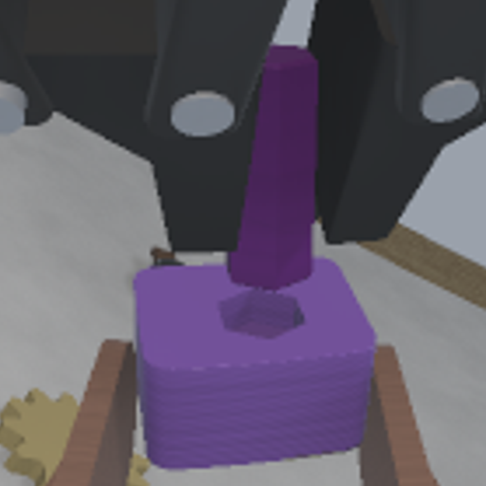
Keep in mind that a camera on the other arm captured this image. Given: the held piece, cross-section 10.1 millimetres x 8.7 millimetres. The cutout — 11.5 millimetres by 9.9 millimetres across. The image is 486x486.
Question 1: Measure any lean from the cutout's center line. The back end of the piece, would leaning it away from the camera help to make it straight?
No
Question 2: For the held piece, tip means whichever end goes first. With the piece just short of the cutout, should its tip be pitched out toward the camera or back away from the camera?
Back away from the camera
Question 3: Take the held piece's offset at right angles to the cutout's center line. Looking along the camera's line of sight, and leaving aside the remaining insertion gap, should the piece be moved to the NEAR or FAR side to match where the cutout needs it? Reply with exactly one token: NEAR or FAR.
FAR
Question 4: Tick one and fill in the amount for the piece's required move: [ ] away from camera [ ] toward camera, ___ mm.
Away from camera, 7.7 mm
